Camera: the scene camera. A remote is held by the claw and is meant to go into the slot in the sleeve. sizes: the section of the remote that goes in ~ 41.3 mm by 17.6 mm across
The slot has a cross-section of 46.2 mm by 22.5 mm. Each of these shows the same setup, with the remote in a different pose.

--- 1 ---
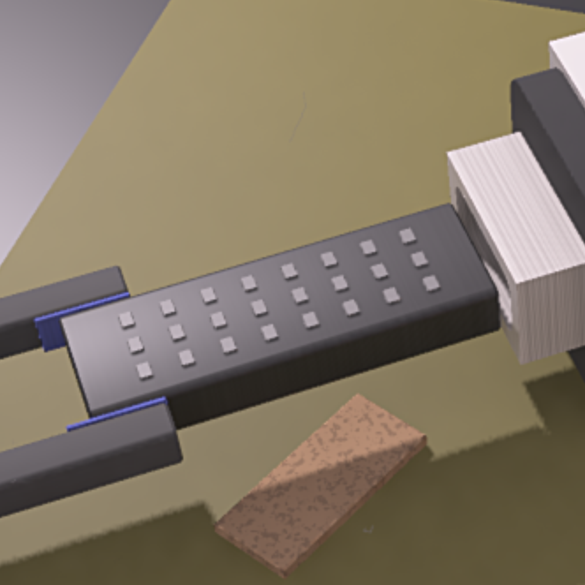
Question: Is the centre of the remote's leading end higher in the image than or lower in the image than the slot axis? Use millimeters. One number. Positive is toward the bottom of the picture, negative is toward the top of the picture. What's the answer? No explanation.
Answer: 1.5
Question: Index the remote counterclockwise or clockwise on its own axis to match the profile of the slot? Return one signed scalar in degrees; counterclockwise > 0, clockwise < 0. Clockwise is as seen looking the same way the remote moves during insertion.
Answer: 0
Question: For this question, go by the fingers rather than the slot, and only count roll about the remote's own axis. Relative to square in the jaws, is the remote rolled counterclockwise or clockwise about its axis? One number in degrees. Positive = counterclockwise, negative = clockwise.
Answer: 0
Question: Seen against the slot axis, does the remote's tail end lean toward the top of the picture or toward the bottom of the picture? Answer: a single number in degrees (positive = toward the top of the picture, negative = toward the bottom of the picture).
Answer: 0
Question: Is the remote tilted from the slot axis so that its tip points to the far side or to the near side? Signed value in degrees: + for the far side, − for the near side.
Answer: 0
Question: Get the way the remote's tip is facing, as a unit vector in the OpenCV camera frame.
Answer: [0.93, -0.29, 0.21]

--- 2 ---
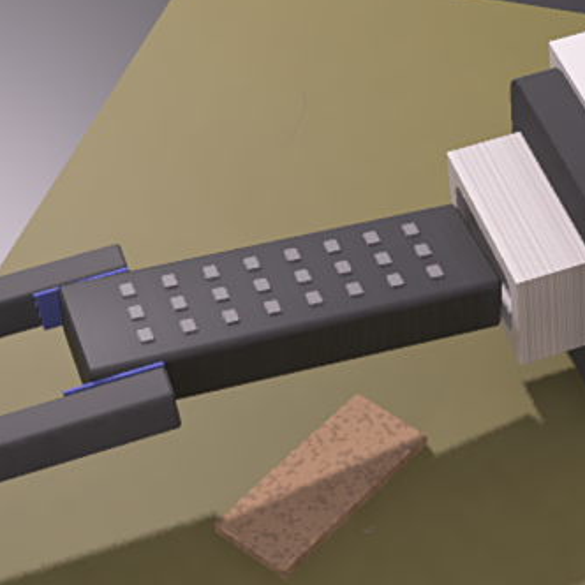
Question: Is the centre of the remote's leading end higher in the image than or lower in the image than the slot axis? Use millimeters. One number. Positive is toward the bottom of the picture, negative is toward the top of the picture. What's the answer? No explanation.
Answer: 1.1
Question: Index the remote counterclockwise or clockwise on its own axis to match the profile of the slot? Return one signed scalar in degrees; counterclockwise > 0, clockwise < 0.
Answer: -5
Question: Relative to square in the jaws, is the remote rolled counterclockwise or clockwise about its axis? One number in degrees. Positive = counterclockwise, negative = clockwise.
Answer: 0
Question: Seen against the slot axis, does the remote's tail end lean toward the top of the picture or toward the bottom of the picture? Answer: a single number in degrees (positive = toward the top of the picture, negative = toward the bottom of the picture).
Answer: 4
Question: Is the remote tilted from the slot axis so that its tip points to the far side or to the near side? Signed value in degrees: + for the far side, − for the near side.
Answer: 5
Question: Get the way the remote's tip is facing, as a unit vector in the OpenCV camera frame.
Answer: [0.93, -0.22, 0.30]

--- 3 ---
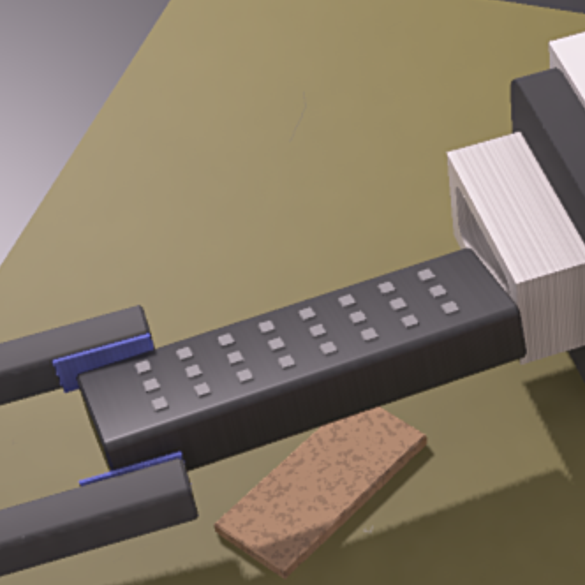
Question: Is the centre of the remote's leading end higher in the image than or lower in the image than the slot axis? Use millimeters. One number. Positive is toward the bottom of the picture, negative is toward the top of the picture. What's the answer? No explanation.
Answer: 13.1
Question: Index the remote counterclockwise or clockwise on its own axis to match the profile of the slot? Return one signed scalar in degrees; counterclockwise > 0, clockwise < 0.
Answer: -16
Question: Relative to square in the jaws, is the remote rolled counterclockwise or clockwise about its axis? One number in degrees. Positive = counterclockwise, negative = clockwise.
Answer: 16
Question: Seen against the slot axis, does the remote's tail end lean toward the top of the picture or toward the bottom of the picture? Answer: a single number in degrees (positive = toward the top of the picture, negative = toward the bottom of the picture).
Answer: -2
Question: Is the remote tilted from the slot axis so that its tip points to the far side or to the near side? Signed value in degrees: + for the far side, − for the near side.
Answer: 1
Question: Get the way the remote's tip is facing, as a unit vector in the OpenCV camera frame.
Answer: [0.92, -0.31, 0.23]

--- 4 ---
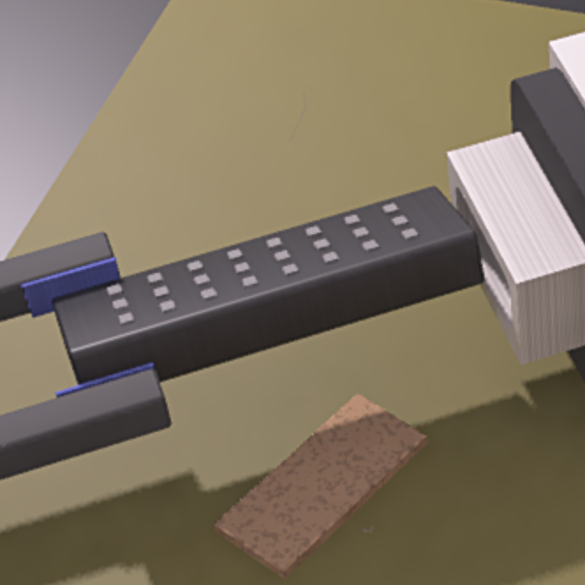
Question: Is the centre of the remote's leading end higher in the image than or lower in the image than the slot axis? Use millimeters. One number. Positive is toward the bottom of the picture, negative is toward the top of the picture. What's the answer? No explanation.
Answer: -8.9
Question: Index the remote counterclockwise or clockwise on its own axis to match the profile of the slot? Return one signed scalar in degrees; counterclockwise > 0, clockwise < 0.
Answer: -21
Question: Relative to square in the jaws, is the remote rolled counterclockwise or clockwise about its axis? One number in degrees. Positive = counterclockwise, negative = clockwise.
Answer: 21
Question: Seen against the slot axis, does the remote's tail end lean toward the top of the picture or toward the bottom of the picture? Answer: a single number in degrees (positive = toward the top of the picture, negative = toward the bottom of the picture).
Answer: 0
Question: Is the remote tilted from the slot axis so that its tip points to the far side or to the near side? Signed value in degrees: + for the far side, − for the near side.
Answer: 0
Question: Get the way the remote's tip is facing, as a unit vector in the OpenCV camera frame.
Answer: [0.93, -0.29, 0.21]

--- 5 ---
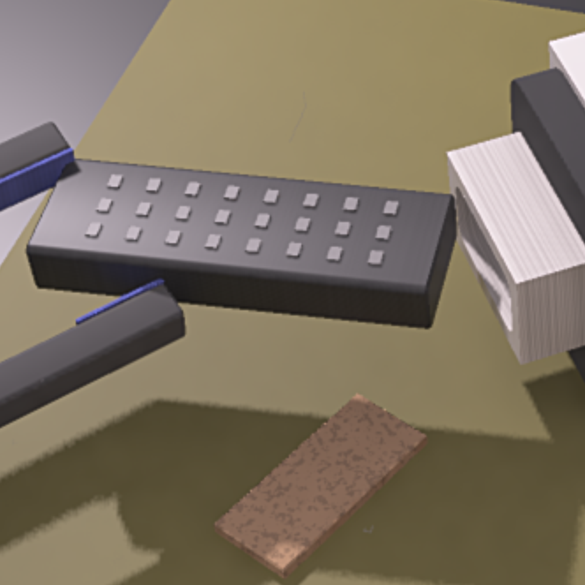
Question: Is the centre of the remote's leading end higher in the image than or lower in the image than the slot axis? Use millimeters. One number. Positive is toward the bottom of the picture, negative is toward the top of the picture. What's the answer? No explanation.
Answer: -2.3
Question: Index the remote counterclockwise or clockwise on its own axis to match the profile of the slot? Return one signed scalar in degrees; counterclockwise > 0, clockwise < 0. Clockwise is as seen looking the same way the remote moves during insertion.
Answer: -1
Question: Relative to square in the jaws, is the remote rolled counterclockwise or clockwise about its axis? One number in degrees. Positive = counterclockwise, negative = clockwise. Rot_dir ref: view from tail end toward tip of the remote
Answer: 17
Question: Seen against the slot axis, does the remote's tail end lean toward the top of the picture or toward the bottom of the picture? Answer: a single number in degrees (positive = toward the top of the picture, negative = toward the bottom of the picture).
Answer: 22
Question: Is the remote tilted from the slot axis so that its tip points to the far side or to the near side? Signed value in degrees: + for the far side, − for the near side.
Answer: -22
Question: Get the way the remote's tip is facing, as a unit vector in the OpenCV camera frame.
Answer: [0.98, 0.10, -0.14]

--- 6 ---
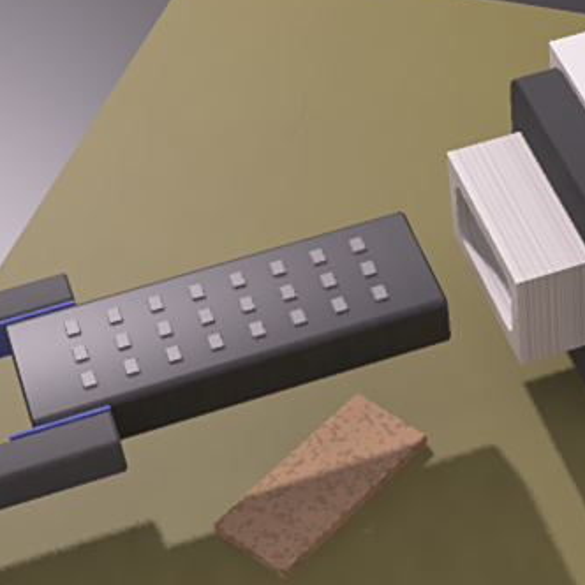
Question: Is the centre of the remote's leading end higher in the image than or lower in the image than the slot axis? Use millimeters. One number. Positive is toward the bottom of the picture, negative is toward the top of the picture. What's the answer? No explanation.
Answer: 0.0
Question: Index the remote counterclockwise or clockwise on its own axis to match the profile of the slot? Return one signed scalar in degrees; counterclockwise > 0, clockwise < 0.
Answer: 0
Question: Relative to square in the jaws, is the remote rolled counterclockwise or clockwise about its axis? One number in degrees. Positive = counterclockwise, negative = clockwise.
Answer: 0
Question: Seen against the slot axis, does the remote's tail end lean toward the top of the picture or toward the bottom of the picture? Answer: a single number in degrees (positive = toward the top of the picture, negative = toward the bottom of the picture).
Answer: 0
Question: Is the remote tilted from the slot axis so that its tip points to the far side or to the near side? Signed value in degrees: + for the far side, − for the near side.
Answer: 0
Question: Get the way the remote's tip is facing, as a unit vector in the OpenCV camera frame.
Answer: [0.94, -0.29, 0.21]

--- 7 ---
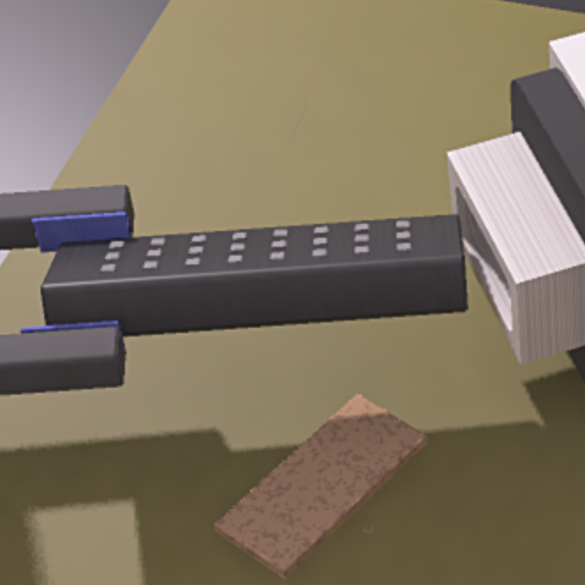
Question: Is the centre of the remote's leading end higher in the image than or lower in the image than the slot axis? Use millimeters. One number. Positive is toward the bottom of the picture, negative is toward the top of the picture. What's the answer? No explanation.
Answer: -0.5
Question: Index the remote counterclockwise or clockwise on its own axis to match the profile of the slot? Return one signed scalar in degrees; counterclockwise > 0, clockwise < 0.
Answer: -26
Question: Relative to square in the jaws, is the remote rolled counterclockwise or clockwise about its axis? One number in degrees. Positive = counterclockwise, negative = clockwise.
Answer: 26
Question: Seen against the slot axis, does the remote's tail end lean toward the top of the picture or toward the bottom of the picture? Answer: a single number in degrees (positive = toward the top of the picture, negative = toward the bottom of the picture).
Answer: 12
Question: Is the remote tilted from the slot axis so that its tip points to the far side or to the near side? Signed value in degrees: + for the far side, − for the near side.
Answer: -10
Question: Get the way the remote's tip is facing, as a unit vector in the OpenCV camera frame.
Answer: [1.00, -0.07, 0.04]

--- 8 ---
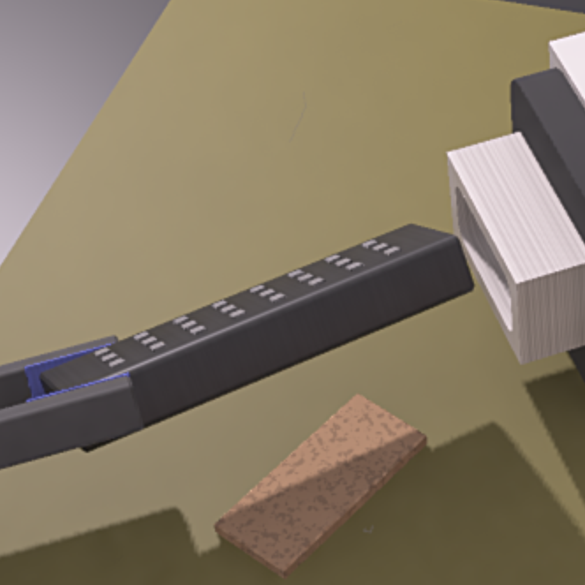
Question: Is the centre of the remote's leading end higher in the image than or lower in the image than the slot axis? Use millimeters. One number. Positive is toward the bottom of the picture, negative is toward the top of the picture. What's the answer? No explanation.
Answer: -4.0
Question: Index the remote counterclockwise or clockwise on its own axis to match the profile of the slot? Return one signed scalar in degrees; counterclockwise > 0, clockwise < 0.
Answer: -35
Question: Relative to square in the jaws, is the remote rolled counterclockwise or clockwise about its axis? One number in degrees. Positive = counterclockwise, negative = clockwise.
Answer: 0
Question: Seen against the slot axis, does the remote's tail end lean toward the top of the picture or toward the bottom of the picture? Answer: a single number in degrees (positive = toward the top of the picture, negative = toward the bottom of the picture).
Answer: -6
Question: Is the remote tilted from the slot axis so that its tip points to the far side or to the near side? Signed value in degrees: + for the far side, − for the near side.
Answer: 6
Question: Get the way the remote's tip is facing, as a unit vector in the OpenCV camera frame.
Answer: [0.88, -0.38, 0.30]
